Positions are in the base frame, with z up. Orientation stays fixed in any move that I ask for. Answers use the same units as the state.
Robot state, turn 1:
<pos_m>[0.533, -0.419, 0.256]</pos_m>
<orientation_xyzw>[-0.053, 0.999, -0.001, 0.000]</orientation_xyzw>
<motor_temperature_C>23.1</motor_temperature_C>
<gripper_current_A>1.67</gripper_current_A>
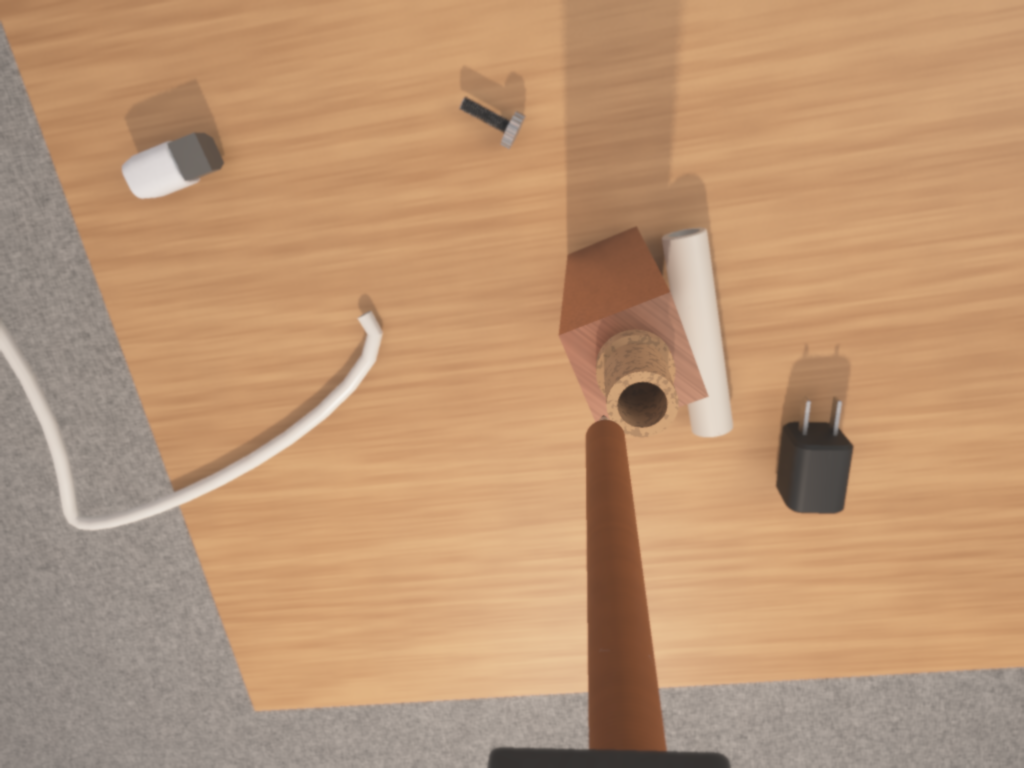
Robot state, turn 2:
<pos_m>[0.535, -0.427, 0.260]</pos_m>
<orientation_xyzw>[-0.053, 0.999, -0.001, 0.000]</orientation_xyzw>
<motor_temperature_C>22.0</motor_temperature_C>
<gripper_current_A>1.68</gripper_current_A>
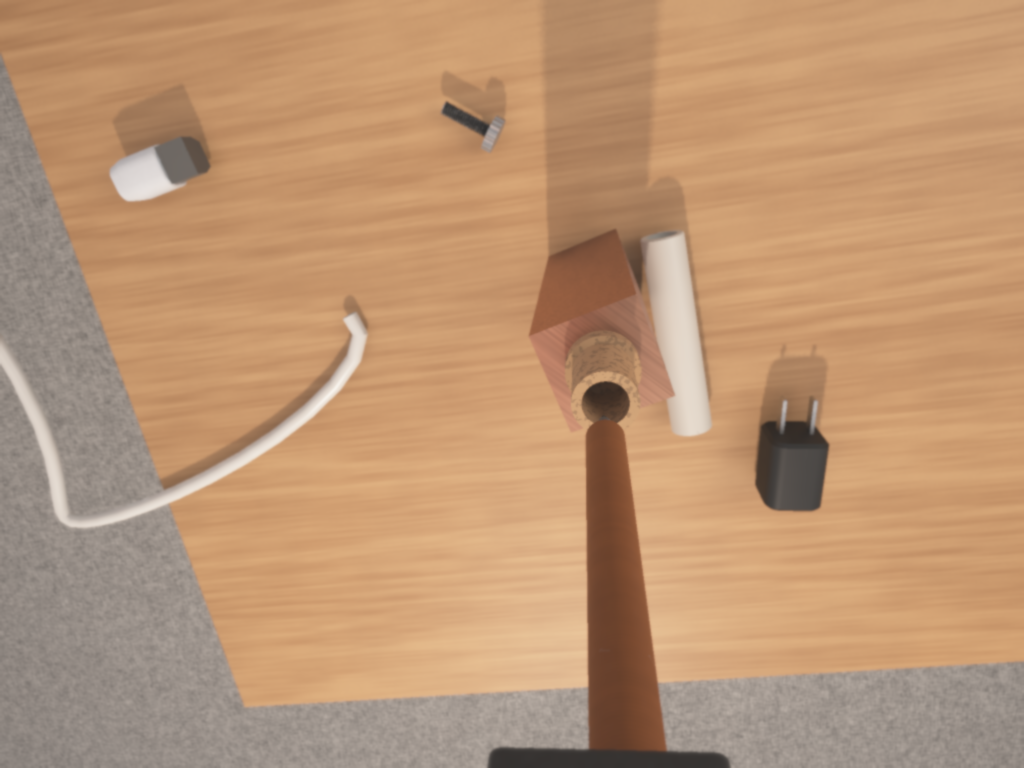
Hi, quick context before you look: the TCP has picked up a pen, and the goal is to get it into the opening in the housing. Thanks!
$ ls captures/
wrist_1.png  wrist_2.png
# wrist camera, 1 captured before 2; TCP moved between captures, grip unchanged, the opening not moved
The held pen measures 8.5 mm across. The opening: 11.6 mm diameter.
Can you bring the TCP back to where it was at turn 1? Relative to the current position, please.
[-0.002, 0.008, -0.004]
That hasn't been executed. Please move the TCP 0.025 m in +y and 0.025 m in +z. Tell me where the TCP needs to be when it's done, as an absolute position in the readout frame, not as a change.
[0.535, -0.402, 0.285]
